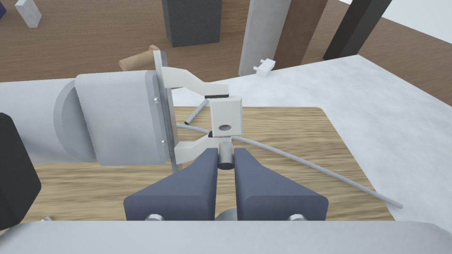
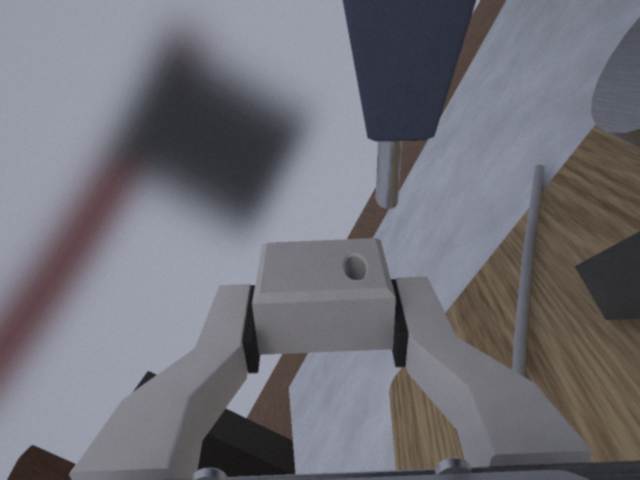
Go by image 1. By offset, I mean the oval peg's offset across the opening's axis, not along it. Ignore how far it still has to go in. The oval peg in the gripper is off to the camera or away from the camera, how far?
Away from the camera, 6.6 mm.
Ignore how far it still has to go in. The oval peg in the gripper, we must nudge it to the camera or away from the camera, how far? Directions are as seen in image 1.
To the camera, 6.6 mm.
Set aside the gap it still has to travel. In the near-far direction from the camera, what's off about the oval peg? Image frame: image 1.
It's too far from the camera.
